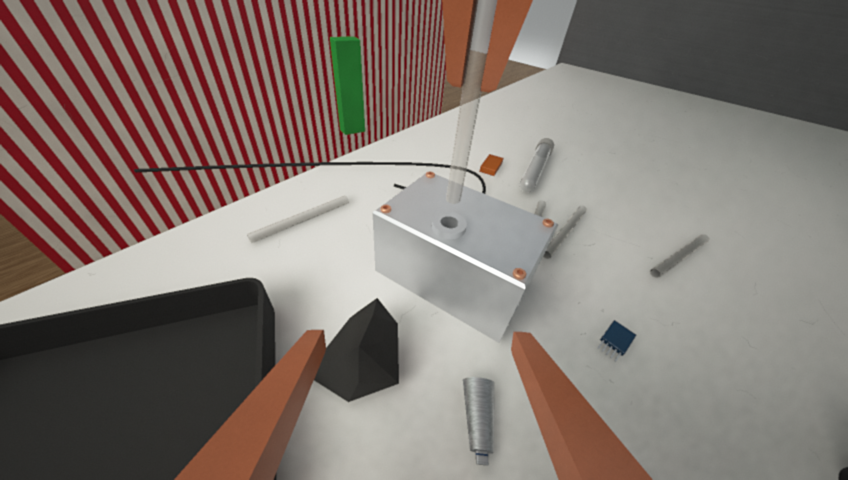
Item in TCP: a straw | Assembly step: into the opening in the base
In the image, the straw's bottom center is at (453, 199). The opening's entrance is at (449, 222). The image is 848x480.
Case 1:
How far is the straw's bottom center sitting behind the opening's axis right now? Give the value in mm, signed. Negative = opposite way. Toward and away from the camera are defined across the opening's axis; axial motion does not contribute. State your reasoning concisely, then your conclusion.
Bottom at (453, 199), opening at (449, 222)
Gap along the axis ≈ 17.8 mm
Pushed straight in, it lands at (448, 226)
Its miss has a component of 4.2 px toward the viewer
Scale that way ≈ 1.17 px/mm
Offset = 4.2 / 1.17 = 3.6 mm
Answer: -3.6
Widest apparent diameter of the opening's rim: 19 px
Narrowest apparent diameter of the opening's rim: 12 px
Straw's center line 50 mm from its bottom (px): (471, 94)
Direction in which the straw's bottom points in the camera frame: [-0.08, 0.73, 0.68]
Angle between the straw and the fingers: 0 deg
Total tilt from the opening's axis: 0 deg
